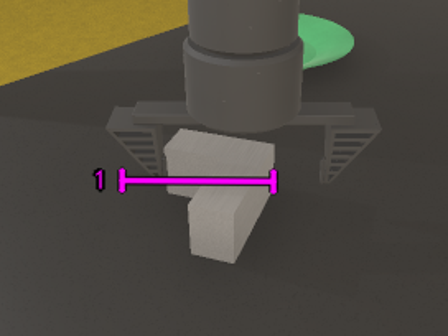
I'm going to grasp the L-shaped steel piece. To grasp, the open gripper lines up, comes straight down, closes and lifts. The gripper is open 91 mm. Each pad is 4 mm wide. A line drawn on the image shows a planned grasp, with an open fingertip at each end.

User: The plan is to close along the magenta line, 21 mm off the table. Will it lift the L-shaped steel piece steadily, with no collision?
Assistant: Yes
